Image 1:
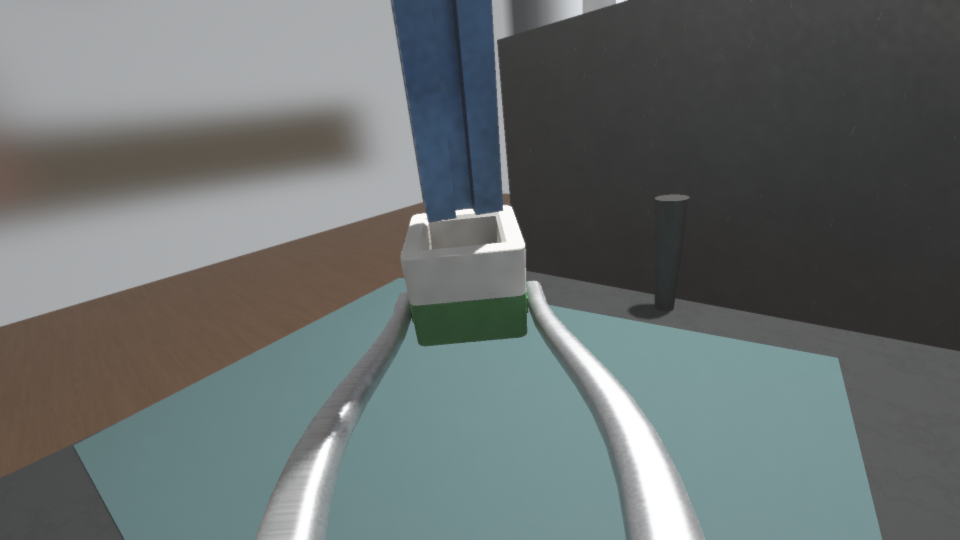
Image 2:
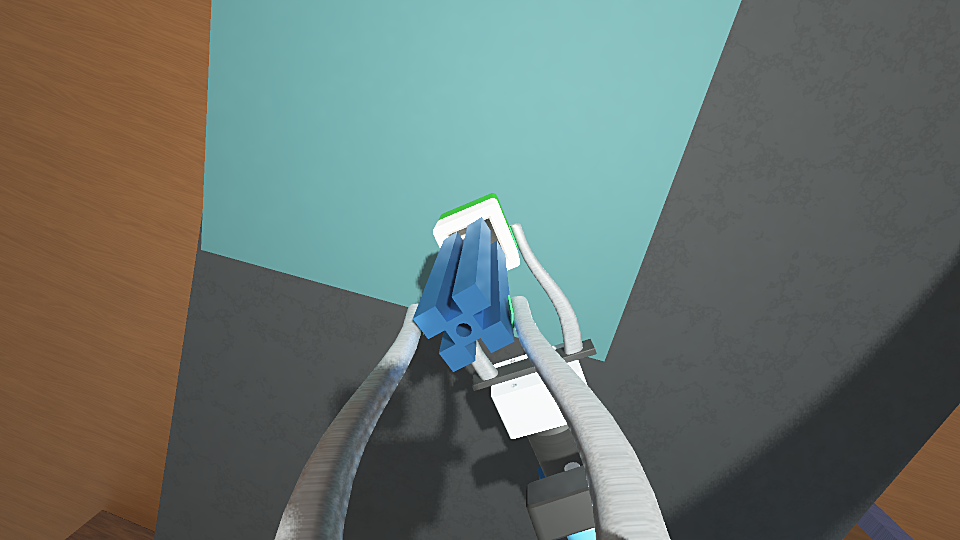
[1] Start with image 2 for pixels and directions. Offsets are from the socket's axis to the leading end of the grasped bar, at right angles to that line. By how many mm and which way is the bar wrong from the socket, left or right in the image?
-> 1.6 mm left
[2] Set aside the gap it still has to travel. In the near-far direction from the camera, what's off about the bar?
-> It's too near the camera.
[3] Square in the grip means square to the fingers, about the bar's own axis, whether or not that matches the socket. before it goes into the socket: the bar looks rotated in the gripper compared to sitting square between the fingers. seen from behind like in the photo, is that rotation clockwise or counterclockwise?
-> counterclockwise
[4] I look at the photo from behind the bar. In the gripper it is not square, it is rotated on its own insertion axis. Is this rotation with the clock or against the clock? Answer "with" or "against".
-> against
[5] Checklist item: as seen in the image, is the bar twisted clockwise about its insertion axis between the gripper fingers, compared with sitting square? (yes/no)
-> No
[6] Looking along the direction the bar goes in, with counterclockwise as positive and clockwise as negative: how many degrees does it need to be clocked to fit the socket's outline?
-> -9°
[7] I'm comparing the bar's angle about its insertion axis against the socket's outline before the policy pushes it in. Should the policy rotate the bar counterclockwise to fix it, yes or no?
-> No.
